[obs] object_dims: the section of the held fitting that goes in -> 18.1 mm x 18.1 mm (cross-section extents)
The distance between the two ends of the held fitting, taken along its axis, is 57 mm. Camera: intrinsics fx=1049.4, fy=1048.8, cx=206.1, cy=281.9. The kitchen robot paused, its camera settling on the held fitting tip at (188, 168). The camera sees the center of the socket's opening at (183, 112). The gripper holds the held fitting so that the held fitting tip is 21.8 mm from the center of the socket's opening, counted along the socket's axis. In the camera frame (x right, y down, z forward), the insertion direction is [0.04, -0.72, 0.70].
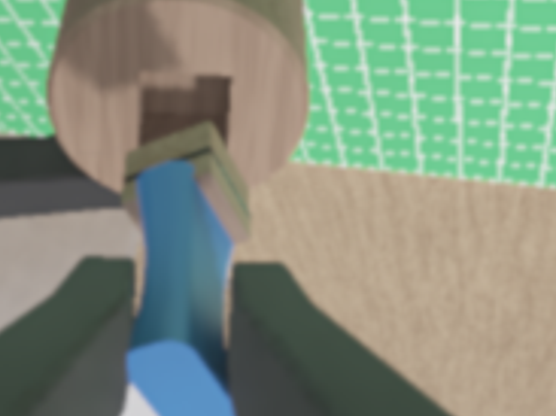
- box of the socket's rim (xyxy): [135, 71, 232, 151]
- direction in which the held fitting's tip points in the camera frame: [0.01, -0.70, 0.71]
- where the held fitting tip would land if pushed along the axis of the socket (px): (193, 101)

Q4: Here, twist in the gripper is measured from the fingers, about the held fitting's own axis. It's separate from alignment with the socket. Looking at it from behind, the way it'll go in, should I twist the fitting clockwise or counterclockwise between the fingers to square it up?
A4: clockwise

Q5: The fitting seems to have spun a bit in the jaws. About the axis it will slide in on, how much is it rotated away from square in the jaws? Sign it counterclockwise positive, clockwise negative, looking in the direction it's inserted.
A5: 27°

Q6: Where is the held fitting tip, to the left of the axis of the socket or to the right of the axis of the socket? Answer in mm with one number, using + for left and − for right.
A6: -1.9

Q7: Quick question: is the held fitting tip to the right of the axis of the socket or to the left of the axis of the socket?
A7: right

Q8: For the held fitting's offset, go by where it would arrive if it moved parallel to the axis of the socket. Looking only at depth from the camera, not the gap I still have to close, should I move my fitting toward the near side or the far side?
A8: Toward the far side.

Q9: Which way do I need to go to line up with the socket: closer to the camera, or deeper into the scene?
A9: Deeper into the scene.

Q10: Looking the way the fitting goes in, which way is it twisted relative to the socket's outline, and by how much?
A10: Counterclockwise, 27°

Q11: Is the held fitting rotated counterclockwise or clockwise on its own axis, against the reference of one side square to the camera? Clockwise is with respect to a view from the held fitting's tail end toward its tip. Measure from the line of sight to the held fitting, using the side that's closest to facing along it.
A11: counterclockwise
